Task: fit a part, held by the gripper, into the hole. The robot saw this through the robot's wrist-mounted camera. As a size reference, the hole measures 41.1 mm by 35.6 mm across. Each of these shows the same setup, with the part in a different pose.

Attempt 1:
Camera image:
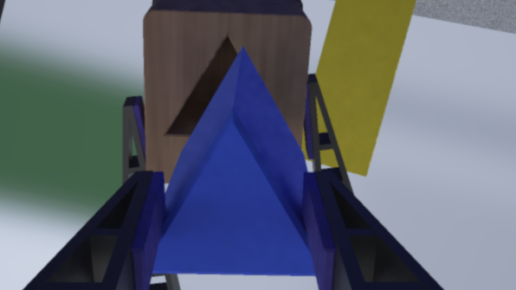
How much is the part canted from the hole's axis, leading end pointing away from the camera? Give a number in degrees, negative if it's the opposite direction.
4.5
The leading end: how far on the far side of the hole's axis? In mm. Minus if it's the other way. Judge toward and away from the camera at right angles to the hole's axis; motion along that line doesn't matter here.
0.5
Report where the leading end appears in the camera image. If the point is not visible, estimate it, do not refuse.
(242, 117)
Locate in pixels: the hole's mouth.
(225, 104)
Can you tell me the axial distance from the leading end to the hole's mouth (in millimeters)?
13.0 mm

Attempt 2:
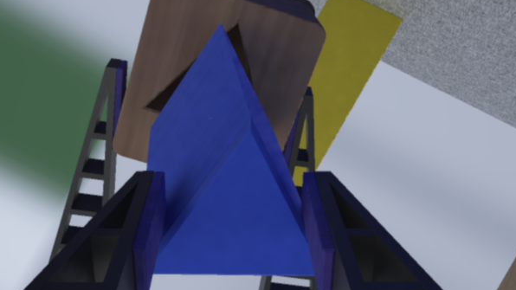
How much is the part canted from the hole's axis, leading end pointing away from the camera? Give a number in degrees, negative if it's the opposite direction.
-1.2
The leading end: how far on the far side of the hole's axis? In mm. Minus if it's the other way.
-0.1
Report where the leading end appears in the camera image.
(215, 94)
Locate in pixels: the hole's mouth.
(215, 93)
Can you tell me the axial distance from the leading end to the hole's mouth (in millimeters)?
2.3 mm

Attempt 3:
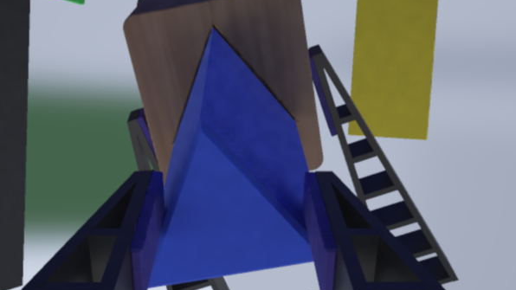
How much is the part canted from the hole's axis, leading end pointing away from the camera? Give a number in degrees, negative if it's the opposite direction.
-0.4
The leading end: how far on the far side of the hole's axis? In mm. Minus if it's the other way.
0.0
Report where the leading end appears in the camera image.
(227, 98)
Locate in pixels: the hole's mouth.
(227, 97)
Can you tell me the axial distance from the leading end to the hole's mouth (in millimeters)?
1.1 mm

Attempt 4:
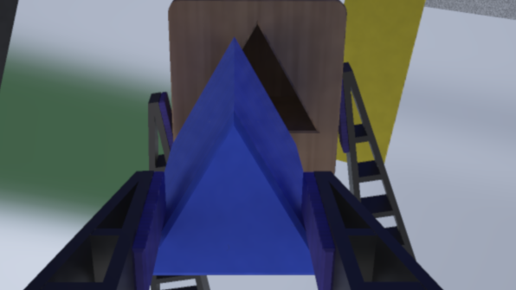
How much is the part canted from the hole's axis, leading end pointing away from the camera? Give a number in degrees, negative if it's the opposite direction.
2.2
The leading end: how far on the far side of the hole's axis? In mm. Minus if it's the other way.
2.5
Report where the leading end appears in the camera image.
(234, 108)
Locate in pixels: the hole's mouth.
(256, 97)
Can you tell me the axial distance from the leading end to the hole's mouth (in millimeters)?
3.0 mm

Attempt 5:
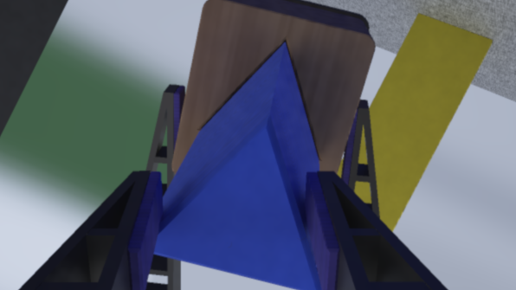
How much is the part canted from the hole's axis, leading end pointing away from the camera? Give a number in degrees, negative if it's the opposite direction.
-0.2
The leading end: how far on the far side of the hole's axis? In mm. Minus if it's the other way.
-0.1
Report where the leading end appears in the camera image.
(267, 112)
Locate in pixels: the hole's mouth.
(268, 110)
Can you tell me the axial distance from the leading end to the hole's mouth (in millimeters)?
2.3 mm

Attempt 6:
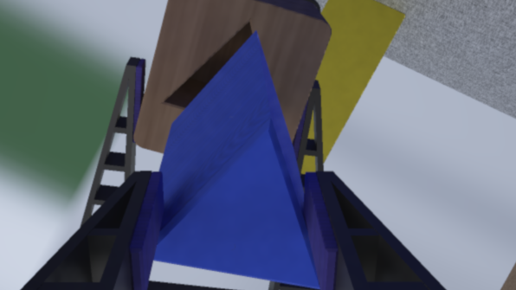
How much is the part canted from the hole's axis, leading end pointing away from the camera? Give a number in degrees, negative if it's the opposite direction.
0.0
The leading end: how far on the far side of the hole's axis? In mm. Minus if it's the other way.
-0.5
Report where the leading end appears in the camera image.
(240, 100)
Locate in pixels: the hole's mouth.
(229, 87)
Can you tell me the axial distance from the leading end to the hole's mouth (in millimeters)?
16.5 mm

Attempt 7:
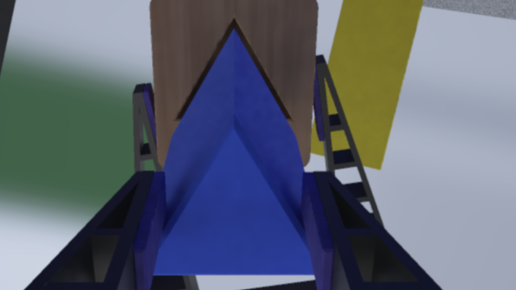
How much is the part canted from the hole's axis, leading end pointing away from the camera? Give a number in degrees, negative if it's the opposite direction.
0.0
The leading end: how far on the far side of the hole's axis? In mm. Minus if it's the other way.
0.0
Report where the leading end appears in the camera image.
(233, 100)
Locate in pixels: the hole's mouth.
(234, 87)
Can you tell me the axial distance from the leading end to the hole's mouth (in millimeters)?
15.2 mm

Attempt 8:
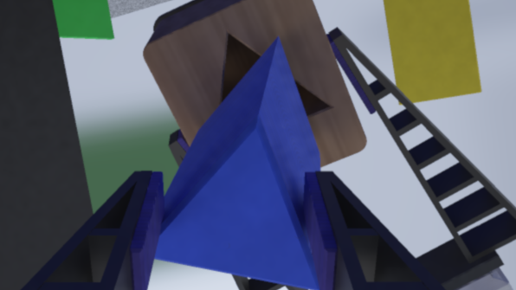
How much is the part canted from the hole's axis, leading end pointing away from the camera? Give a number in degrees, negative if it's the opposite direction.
2.5
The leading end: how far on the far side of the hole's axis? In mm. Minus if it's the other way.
2.0
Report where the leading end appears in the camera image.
(265, 107)
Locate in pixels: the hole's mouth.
(258, 100)
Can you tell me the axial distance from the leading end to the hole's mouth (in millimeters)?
2.2 mm
